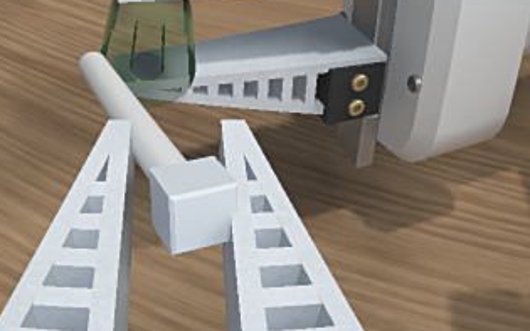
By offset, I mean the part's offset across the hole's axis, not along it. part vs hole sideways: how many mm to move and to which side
11.9 mm, right
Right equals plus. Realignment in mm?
11.9 mm
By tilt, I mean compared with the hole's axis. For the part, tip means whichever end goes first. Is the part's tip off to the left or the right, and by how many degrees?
The left, 17.6°
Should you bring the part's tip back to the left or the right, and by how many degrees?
The right, 17.6°
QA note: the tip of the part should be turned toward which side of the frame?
Right
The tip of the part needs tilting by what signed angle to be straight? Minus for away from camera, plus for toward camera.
+13.3°
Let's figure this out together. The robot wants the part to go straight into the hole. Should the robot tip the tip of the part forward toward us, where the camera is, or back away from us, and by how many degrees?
Forward toward us, 13.3 degrees.
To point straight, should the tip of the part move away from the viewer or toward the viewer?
toward
